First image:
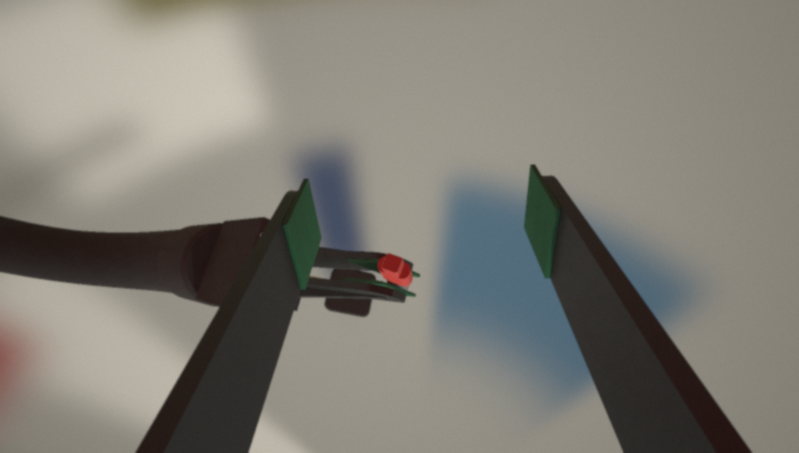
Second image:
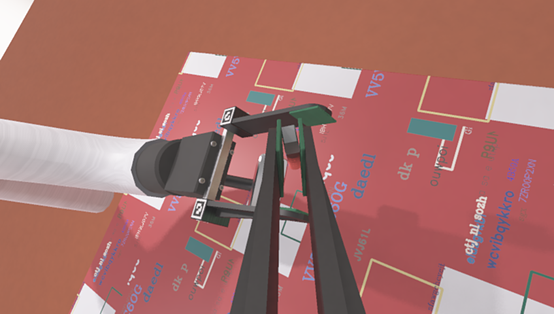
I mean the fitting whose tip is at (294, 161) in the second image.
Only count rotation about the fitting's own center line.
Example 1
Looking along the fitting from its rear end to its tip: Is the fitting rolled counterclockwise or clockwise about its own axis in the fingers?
counterclockwise
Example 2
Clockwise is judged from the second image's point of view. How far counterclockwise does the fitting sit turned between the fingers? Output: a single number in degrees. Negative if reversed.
8
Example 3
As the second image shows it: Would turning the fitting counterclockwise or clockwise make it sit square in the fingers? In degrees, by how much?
clockwise, 8 degrees
